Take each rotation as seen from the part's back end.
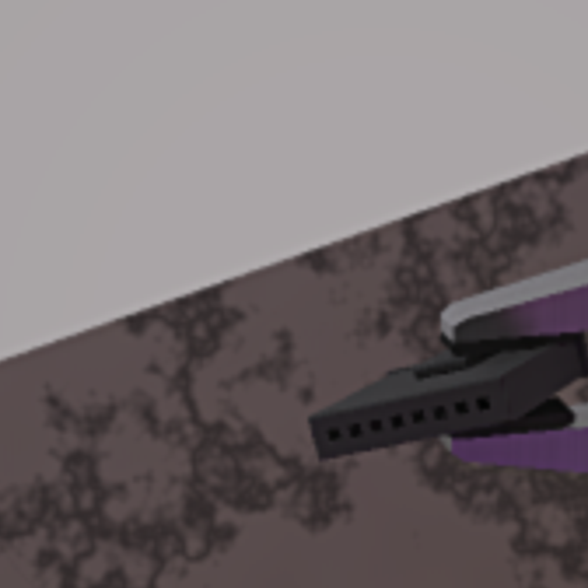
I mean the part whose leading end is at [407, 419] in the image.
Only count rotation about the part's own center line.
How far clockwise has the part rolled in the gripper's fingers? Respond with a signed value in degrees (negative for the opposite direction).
19

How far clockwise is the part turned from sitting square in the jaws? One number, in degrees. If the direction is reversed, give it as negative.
19
